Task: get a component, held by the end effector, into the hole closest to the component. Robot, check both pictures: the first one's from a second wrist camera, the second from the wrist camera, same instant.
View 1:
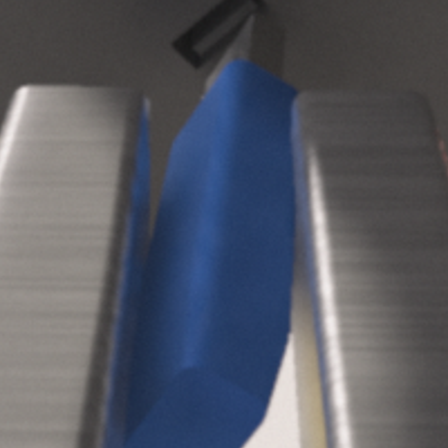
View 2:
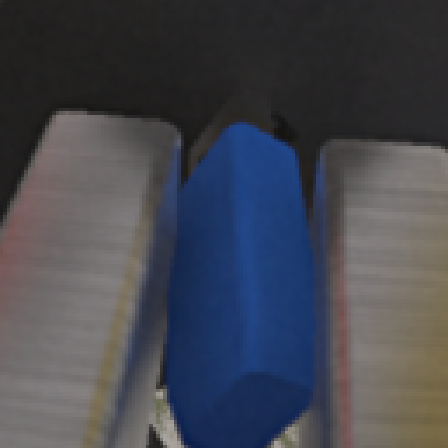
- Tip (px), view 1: (245, 55)
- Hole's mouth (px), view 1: (220, 26)
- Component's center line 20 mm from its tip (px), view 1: (228, 174)
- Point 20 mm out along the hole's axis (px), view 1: (225, 138)
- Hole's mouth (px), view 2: (250, 147)
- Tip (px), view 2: (228, 126)
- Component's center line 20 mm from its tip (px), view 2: (234, 223)
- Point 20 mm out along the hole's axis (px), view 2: (235, 246)
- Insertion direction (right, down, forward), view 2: [0.07, -0.55, 0.84]
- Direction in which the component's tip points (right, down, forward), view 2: [-0.07, -0.55, 0.83]
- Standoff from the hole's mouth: 1 mm
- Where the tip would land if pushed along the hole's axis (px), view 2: (229, 122)
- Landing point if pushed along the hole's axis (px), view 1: (245, 51)
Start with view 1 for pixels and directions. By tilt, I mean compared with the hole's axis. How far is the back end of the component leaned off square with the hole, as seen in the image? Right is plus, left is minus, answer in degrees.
-8°
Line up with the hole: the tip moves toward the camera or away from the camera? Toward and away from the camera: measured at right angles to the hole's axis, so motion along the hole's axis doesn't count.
Toward
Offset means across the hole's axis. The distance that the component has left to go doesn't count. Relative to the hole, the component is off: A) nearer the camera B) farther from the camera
B
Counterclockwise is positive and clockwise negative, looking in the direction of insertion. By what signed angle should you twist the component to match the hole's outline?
-17°
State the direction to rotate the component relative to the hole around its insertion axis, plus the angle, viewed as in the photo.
clockwise, 17°
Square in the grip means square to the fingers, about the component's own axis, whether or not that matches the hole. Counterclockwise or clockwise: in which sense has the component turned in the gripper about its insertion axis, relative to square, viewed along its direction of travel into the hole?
Clockwise
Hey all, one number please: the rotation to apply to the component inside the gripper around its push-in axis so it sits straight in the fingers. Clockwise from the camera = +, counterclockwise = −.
-29°
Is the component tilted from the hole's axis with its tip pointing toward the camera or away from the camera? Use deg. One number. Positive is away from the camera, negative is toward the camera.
0
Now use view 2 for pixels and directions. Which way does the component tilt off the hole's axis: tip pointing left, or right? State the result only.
Left
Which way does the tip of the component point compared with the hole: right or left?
Left
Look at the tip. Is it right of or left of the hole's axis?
Left
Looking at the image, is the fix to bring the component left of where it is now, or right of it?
The fix is to bring it right.
